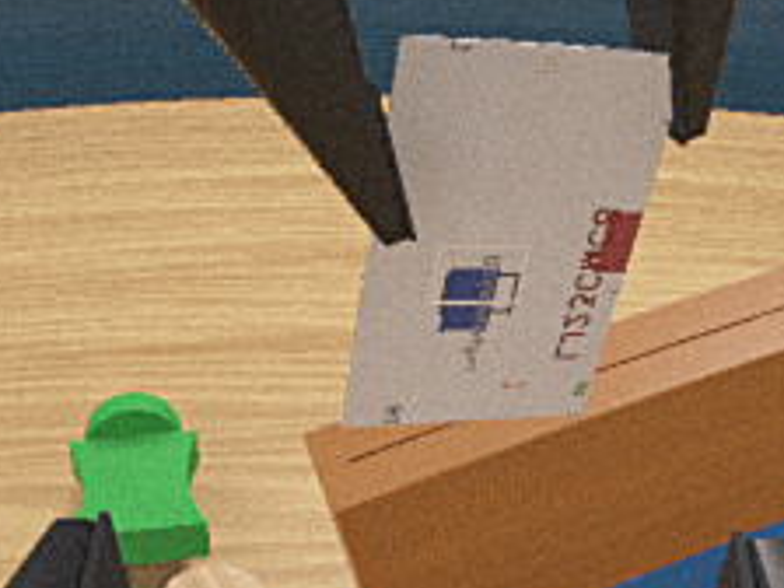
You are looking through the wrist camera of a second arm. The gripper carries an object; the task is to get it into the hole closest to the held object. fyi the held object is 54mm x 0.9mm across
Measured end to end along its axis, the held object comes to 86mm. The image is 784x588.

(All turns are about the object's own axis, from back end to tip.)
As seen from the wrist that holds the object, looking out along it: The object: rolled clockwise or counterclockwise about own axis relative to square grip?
clockwise
